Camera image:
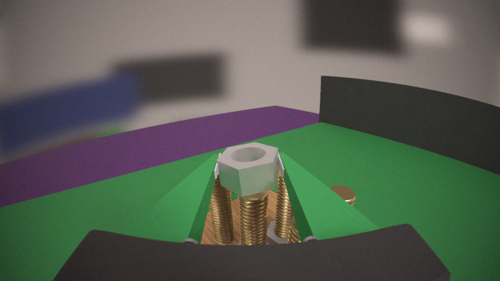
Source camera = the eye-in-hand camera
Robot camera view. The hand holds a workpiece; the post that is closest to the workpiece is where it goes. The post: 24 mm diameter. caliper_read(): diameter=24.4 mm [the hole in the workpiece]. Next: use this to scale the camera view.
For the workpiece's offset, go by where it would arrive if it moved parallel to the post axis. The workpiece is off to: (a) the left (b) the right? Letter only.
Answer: a

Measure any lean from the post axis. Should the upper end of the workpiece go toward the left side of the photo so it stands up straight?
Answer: No
